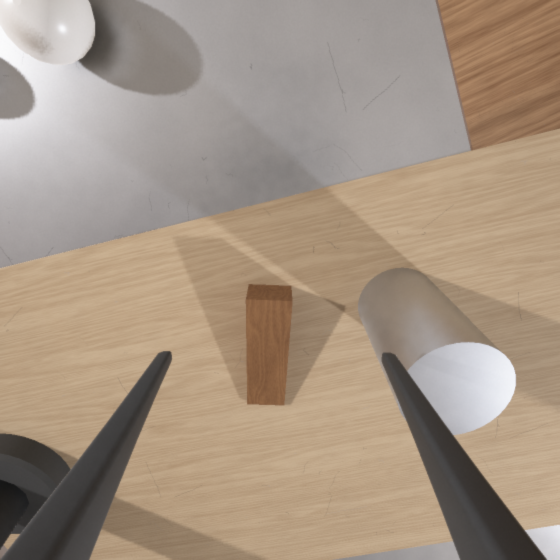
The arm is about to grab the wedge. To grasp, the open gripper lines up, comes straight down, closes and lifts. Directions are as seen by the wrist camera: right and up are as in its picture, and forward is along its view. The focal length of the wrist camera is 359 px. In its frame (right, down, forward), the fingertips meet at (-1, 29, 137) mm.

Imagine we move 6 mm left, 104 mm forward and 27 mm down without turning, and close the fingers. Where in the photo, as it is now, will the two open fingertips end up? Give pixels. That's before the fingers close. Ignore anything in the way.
(209, 363) and (329, 363)

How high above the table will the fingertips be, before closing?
8 mm

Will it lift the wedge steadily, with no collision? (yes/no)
yes

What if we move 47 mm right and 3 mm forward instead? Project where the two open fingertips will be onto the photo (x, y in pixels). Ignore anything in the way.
(295, 354) and (500, 355)

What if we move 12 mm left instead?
(140, 356) and (350, 357)

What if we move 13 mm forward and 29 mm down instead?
(181, 419) and (372, 420)

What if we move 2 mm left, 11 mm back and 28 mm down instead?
(155, 443) and (384, 444)

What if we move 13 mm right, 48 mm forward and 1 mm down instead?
(225, 338) and (381, 339)

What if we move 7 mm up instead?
(171, 337) and (381, 339)

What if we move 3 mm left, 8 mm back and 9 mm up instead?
(156, 335) and (379, 337)
